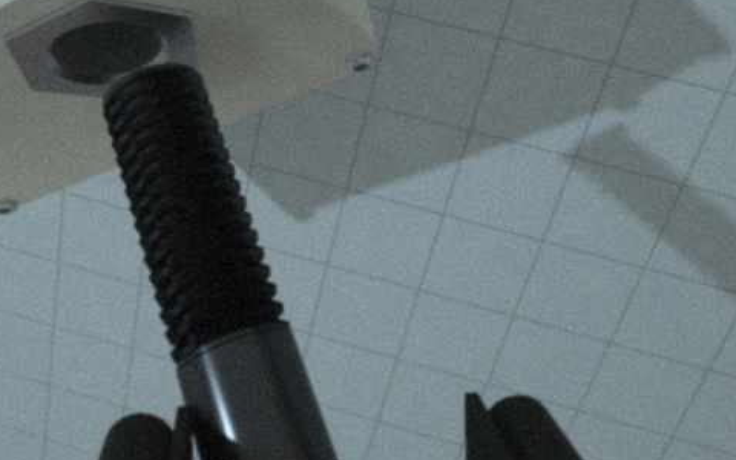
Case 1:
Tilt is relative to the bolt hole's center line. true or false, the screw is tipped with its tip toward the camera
false
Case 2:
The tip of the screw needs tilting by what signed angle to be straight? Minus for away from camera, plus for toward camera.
+4°
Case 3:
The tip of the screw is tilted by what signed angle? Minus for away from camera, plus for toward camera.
-4°
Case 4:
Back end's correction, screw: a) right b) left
b
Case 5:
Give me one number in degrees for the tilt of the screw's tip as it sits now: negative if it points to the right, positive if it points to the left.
+10°
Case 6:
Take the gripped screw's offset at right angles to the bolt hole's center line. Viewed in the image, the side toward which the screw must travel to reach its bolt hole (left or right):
Left
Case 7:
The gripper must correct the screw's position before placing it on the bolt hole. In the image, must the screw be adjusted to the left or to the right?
To the left
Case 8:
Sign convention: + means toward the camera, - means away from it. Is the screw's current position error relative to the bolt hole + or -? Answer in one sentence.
The error is -.
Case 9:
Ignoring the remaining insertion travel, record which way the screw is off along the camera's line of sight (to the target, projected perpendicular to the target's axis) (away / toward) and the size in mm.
Away, 2.8 mm
